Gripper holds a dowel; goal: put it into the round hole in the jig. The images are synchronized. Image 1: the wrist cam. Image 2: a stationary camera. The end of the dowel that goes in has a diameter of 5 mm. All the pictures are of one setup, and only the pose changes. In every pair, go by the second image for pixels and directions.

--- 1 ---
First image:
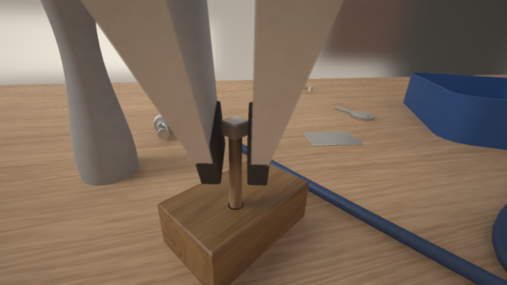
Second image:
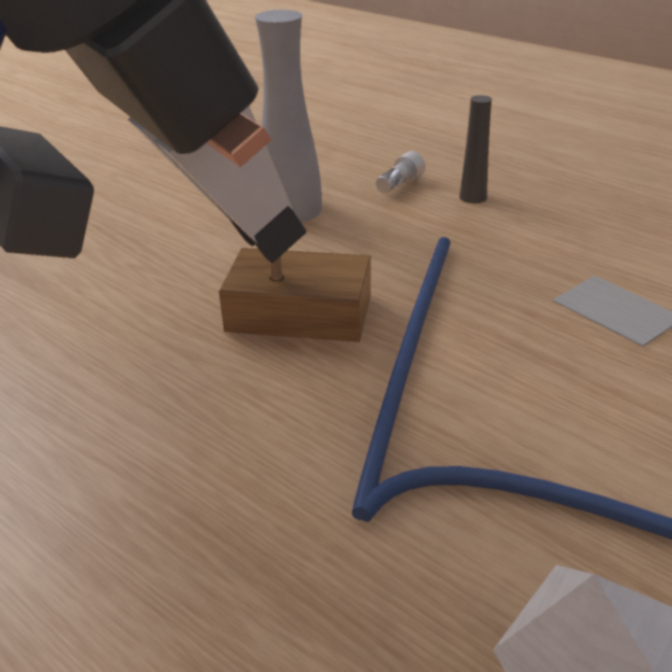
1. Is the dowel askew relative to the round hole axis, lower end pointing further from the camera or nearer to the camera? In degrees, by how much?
0°
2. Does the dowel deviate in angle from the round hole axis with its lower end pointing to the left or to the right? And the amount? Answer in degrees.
0°
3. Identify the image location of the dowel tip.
[276, 277]
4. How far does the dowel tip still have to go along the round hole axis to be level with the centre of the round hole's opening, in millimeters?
0.1 mm

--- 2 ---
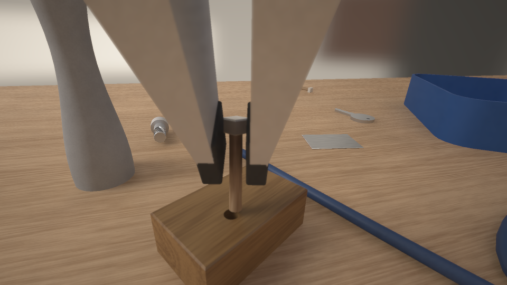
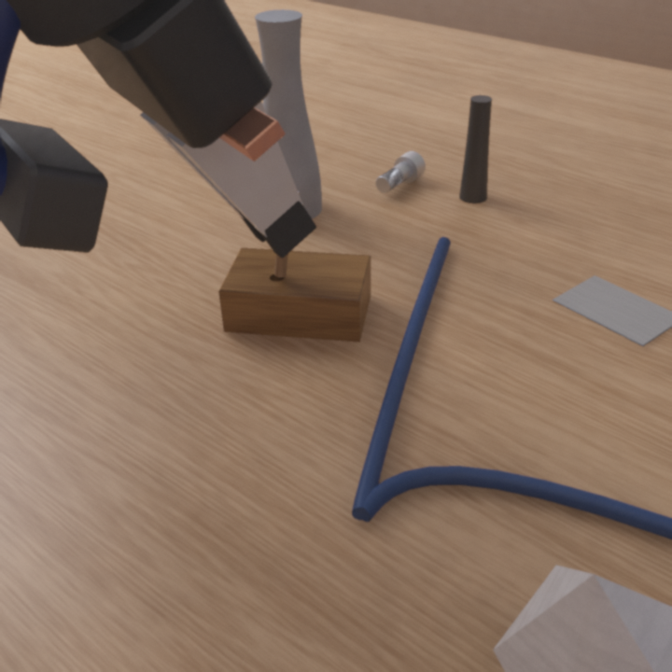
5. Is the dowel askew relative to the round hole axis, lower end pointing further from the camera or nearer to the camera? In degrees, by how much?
5° nearer
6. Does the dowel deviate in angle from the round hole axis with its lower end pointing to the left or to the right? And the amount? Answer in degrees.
8° left
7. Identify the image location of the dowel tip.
[280, 274]
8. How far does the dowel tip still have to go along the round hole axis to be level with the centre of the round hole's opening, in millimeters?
1.8 mm
